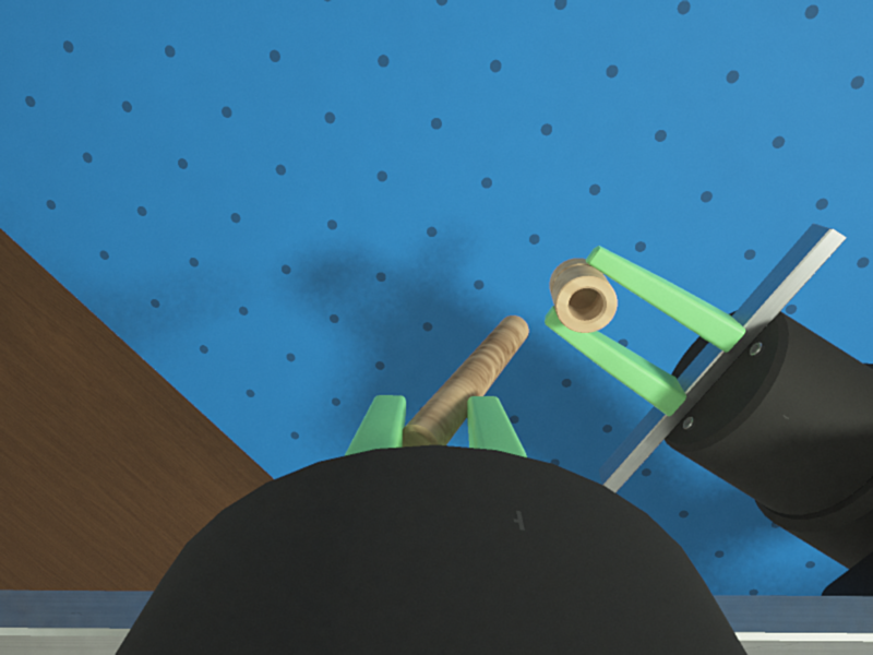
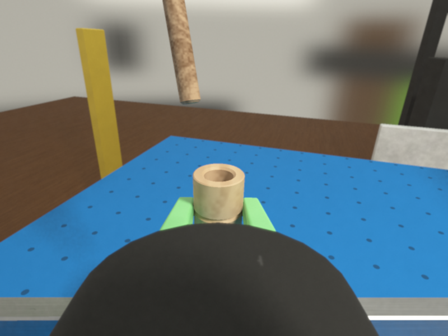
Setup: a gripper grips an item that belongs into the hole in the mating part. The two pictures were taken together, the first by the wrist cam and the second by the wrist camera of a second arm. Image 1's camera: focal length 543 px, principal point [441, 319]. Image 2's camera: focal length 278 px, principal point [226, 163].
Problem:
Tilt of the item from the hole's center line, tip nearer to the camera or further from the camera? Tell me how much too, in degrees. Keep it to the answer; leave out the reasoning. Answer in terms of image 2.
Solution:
16 degrees nearer
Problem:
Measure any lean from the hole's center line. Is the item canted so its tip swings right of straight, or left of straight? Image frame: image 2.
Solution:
Right
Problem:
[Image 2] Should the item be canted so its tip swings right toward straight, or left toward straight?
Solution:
Left
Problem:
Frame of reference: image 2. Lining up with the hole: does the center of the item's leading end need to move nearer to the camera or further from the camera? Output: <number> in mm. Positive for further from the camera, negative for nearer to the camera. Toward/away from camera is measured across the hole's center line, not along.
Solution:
-21.3
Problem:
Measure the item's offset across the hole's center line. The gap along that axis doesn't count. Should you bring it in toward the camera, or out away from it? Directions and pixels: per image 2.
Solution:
In toward the camera
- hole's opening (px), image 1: [586, 305]
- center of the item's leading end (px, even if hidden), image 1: [515, 328]
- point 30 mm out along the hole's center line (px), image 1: [601, 340]
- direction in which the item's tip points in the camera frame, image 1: [0.40, -0.34, 0.85]
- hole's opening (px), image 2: [218, 173]
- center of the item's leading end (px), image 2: [190, 103]
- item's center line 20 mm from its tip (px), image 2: [182, 54]
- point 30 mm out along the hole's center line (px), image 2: [220, 95]
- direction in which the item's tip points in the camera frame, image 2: [0.15, 0.98, 0.15]
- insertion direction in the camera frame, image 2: [-0.03, 0.91, 0.41]
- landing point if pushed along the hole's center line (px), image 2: [192, 153]
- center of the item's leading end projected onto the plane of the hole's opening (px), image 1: [513, 303]
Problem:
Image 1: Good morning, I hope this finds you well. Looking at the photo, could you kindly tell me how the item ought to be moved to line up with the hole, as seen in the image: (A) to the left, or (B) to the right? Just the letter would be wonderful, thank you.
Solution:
B
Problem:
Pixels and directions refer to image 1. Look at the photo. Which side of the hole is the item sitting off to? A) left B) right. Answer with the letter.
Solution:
A
